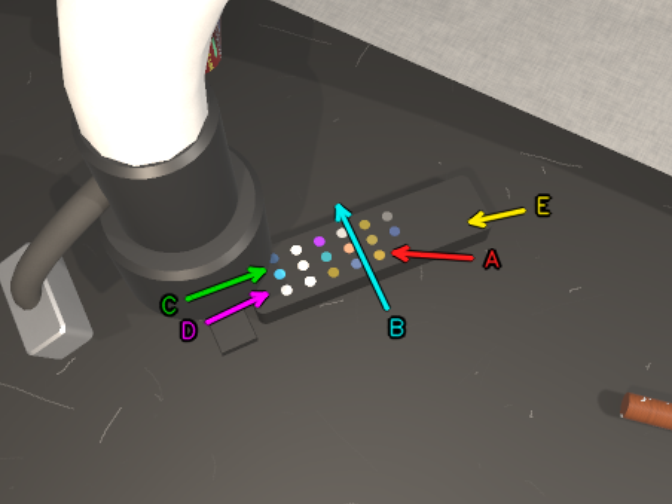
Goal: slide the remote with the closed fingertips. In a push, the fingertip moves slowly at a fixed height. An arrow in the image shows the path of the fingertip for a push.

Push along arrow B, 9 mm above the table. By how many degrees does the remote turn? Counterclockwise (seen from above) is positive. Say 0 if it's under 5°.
-28
